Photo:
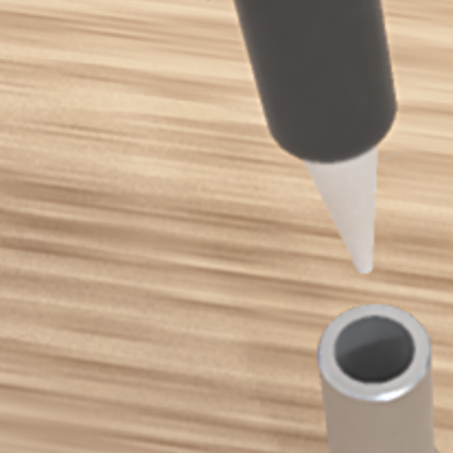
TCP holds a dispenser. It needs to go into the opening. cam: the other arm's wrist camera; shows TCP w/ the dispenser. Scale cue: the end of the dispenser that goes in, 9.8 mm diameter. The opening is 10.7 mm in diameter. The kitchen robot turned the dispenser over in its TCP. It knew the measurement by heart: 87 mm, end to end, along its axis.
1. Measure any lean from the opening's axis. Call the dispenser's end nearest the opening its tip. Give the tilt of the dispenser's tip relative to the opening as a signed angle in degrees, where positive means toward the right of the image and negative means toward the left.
+4°
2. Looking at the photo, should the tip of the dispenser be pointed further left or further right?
It should be pointed further left.
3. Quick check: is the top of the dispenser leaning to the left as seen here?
Yes.
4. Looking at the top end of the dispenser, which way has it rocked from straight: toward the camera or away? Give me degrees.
Toward the camera, 4°
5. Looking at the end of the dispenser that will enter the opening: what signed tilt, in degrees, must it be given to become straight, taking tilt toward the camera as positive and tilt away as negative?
4°
